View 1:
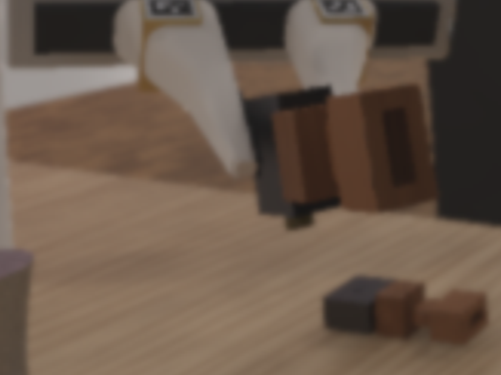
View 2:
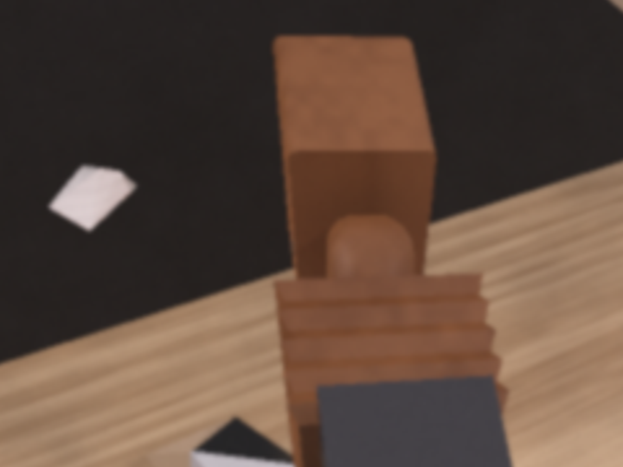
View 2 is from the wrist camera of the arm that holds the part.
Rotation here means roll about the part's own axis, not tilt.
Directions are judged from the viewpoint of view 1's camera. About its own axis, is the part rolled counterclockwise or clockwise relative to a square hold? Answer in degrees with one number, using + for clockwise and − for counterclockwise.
-7
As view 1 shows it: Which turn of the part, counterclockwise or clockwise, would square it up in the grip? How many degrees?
7 deg clockwise
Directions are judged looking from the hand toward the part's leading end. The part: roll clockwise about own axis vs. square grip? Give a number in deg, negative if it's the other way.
+7
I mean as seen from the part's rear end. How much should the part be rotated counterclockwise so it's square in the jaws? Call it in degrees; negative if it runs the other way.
+7
